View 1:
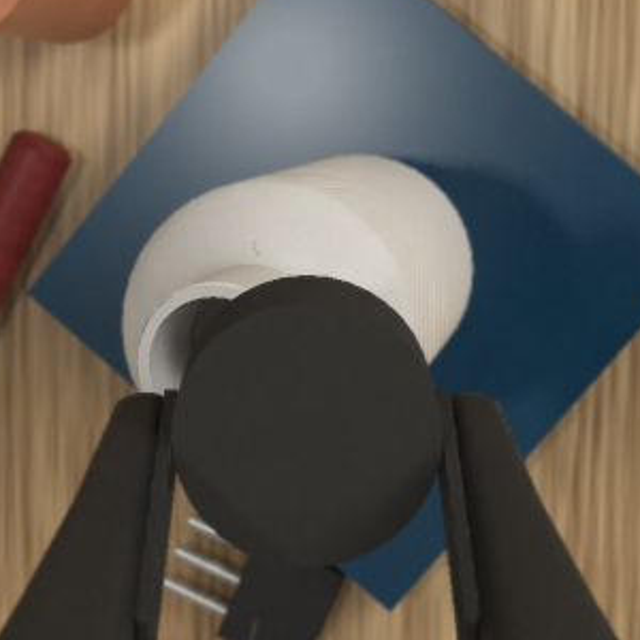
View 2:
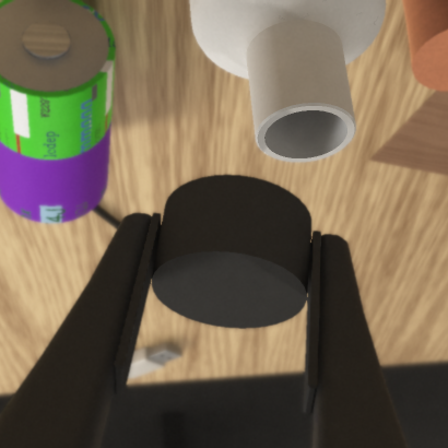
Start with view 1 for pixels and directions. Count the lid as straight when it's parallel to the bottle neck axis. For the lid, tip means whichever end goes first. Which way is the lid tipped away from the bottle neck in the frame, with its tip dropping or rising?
rising

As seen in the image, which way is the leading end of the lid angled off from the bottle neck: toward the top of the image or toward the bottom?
top

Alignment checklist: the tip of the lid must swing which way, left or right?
right

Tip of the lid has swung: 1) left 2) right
1

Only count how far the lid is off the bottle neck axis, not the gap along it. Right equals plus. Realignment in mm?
-11.3 mm
